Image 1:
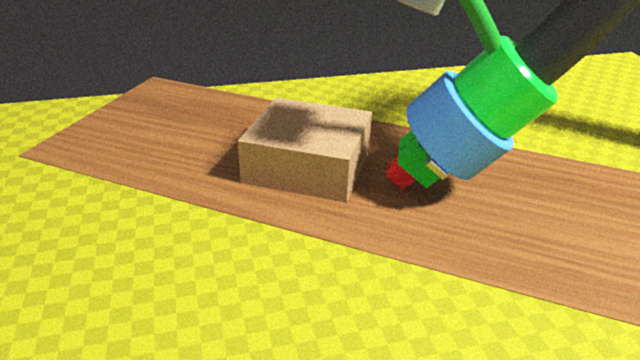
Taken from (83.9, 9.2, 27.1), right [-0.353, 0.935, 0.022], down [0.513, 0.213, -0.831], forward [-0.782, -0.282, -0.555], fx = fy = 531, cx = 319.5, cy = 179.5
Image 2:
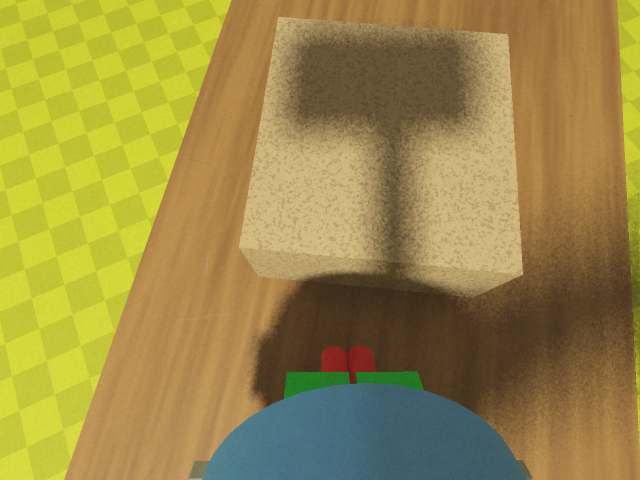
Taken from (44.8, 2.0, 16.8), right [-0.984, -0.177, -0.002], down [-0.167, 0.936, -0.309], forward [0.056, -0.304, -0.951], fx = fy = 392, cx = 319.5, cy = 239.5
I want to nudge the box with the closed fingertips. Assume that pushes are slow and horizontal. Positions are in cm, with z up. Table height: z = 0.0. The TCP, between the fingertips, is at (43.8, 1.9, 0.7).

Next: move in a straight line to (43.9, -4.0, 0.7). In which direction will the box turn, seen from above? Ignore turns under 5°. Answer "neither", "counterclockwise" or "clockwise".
neither

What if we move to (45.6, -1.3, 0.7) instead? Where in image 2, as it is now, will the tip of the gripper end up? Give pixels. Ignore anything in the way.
(314, 281)
